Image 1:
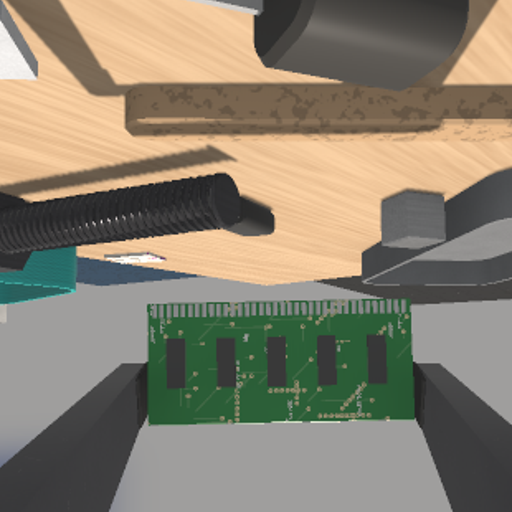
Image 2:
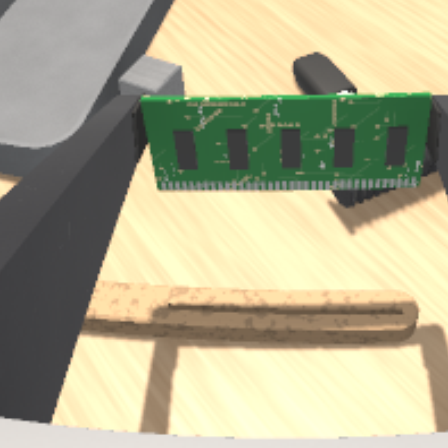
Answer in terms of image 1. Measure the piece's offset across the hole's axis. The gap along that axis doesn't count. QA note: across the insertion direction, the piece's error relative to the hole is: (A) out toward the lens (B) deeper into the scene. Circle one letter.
B
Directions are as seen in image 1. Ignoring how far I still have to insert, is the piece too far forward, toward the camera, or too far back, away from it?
It's too far back.
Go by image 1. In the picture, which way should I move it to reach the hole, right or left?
right
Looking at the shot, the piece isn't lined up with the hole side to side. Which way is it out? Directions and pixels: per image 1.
Left
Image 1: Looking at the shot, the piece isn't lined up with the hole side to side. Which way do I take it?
Right
